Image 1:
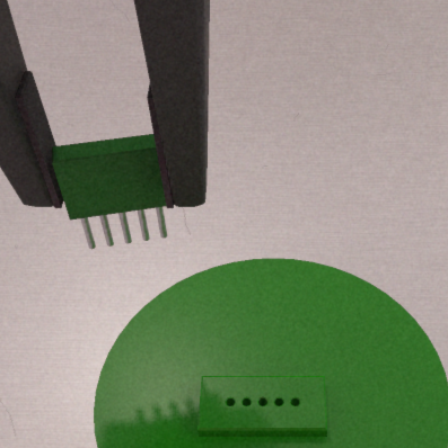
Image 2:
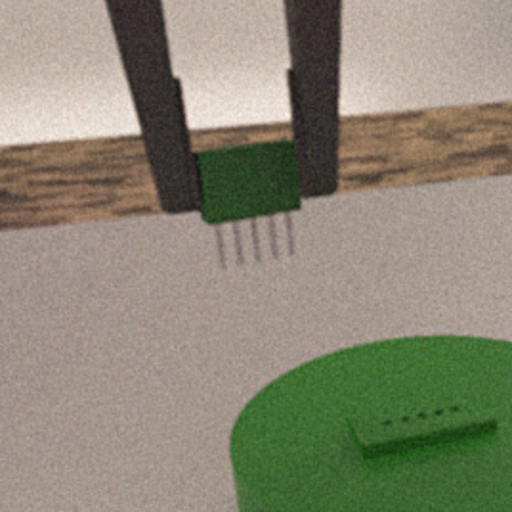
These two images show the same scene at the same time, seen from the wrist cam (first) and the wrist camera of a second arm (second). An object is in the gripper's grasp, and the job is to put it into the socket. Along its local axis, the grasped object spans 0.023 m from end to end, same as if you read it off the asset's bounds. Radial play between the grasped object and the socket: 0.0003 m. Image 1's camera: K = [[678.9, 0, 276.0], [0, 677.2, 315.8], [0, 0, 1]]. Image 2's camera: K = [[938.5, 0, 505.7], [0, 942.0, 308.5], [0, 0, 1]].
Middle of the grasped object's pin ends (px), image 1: [128, 241]
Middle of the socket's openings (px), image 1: [262, 401]
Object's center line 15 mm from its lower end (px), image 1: [114, 181]
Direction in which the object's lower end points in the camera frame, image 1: [-0.01, 0.63, 0.78]
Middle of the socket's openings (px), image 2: [421, 415]
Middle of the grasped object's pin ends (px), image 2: [258, 261]
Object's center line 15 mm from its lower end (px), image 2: [249, 186]
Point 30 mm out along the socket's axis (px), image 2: [413, 275]
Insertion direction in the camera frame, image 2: [0.01, 0.92, 0.40]
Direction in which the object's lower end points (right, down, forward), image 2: [0.02, 0.93, 0.36]
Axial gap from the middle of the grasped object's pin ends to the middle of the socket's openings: 30.1 mm
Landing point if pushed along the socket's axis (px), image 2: [275, 396]
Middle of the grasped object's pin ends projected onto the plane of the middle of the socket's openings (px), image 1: [151, 329]
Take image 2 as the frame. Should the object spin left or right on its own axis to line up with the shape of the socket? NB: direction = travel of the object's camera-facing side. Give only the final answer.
Left
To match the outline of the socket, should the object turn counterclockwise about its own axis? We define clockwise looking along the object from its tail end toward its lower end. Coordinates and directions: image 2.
No
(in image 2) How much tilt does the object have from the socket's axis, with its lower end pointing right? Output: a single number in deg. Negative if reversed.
0
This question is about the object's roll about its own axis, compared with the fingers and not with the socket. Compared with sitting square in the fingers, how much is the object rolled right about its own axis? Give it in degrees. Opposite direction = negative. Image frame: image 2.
13
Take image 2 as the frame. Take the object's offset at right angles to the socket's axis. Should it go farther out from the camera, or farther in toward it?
Farther in toward the camera, 14.6 mm.
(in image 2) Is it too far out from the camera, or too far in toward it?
Too far out from the camera, 14.6 mm.
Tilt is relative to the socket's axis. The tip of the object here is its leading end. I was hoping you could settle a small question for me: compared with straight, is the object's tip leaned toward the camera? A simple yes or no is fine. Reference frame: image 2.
Yes
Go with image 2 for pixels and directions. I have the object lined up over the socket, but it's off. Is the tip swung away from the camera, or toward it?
Toward the camera.
